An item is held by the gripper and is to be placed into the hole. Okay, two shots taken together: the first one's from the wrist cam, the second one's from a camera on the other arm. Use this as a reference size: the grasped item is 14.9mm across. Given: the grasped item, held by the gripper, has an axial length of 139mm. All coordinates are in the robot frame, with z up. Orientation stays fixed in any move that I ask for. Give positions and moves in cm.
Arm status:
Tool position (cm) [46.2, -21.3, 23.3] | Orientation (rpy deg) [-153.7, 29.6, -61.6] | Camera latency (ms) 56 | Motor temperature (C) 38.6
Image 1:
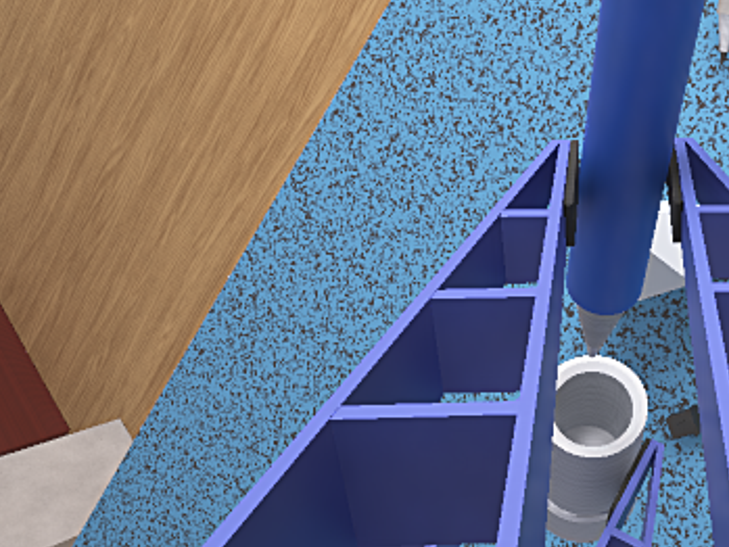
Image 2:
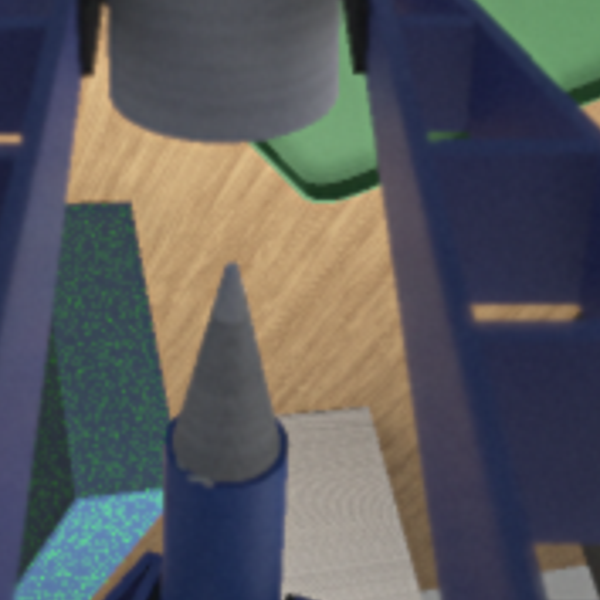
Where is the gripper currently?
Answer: [46.2, -21.3, 23.3]
